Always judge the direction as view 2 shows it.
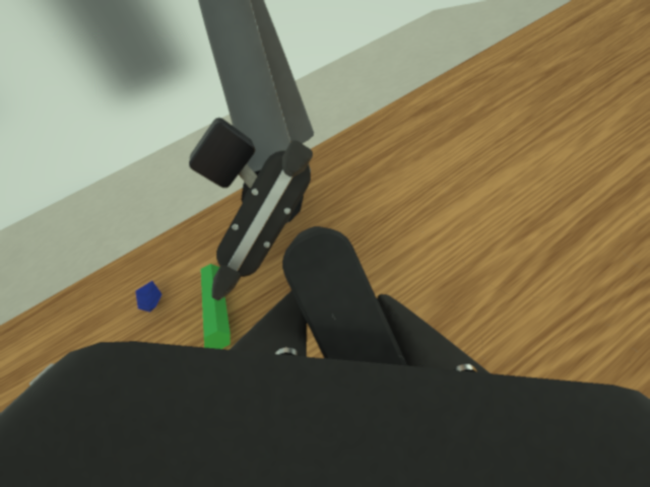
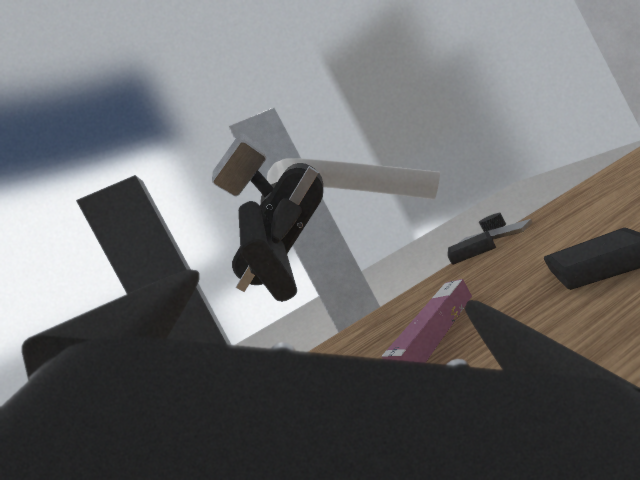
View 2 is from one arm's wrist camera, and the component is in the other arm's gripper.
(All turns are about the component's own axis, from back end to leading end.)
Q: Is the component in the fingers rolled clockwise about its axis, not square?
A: yes
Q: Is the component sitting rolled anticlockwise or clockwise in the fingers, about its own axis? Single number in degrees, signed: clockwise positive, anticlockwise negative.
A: 31.8
